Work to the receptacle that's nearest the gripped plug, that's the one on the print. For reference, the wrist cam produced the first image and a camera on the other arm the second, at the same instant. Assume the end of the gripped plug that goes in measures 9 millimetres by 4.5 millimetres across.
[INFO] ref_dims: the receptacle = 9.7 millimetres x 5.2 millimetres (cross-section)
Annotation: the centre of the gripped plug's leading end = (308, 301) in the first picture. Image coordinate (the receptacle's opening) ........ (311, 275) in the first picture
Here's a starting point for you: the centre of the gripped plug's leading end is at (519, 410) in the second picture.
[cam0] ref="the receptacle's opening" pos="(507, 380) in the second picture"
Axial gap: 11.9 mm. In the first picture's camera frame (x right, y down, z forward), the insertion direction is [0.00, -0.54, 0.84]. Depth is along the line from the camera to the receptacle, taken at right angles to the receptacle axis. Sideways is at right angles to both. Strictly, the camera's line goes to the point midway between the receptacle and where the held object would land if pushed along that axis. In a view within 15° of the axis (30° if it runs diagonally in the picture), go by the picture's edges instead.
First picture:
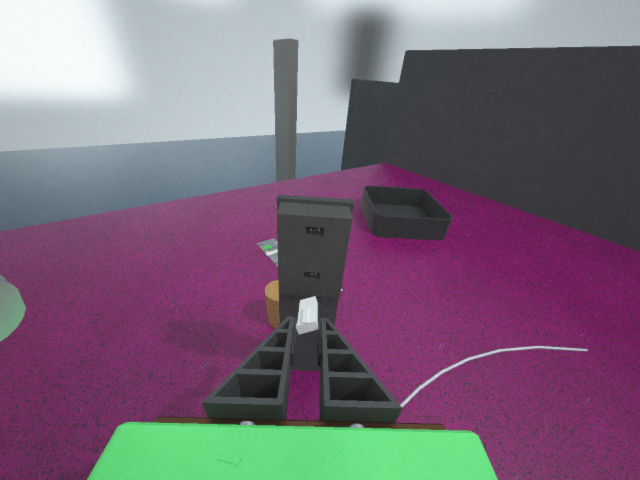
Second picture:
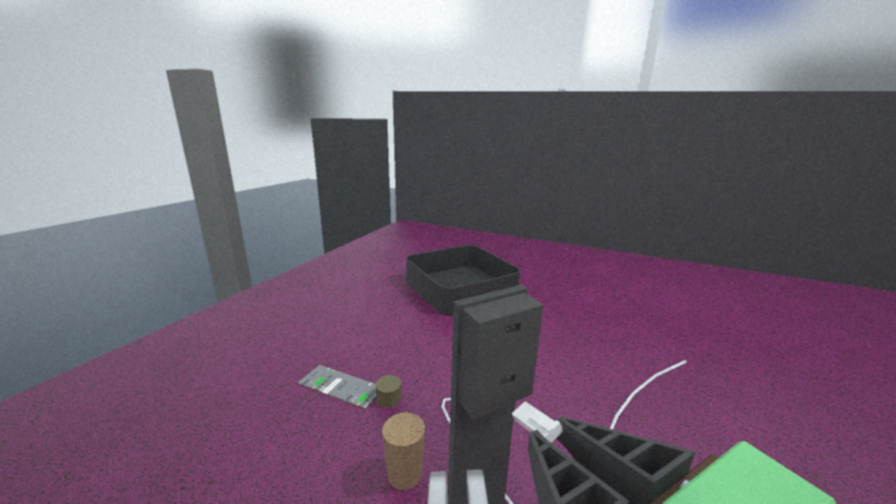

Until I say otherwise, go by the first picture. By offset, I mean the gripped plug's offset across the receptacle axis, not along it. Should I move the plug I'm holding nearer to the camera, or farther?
I should move it nearer.
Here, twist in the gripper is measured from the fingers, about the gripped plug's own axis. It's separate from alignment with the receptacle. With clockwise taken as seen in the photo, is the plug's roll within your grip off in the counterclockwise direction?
Yes
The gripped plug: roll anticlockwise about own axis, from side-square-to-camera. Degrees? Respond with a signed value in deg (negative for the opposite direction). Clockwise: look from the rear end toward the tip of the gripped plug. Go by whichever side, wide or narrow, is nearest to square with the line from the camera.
+20
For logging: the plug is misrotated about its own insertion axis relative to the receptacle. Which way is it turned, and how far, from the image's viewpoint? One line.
counterclockwise 21 degrees
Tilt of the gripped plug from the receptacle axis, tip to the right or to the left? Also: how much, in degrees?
0 degrees
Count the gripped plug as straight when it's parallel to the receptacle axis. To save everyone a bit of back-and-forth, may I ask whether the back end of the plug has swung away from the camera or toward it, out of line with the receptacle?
Toward
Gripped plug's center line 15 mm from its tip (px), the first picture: (308, 317)
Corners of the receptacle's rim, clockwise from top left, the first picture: (303, 271), (320, 272), (319, 279), (303, 278)
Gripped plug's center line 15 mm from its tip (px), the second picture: (540, 425)
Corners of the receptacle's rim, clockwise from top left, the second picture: (500, 379), (515, 373), (514, 381), (499, 387)
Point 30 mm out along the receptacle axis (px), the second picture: (549, 421)
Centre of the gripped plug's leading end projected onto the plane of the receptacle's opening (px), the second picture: (505, 395)
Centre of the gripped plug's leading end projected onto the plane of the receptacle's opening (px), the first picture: (309, 286)
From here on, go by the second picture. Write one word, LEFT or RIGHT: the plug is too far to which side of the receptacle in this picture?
LEFT
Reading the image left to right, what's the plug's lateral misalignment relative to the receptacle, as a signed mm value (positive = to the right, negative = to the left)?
-6.2 mm
